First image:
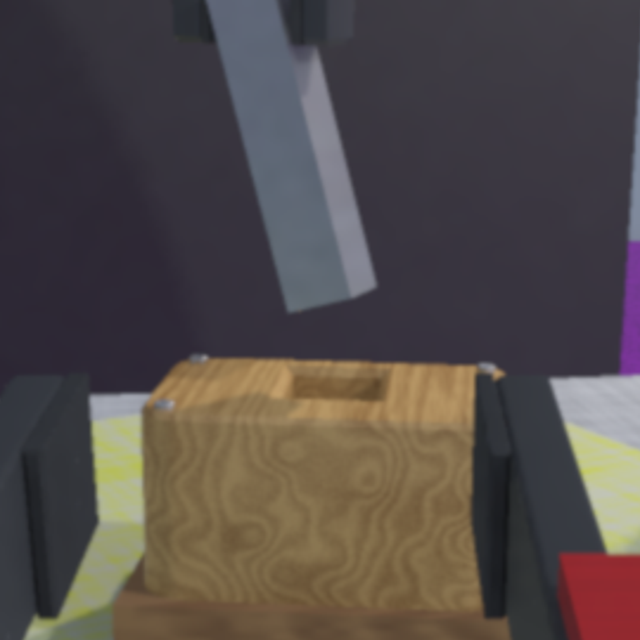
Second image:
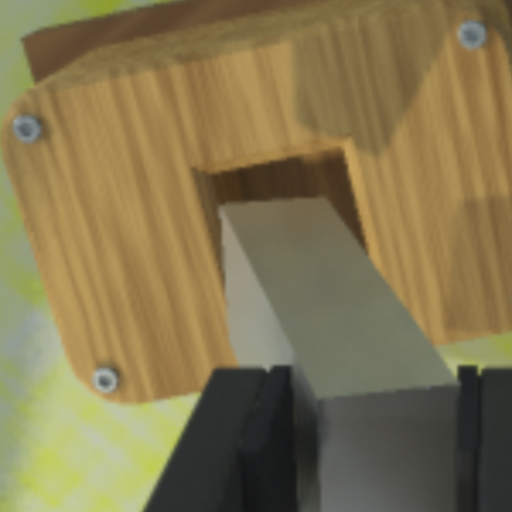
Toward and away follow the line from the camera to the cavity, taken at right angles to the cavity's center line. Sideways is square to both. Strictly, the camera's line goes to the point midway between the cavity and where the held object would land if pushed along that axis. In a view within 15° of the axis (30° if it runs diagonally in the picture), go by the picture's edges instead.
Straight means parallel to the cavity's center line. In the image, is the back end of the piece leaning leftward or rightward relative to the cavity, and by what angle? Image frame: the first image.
Leftward, 15°

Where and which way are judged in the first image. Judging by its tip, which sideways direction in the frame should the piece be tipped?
Left

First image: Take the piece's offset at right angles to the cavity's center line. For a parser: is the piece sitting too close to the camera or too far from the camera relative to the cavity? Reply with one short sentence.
It is too close to the camera.

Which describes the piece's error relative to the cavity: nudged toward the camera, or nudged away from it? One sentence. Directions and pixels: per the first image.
It's nudged toward the camera.

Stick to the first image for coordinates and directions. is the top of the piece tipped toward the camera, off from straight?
no

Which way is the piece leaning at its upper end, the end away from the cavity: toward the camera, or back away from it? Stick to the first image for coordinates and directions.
Back away from it
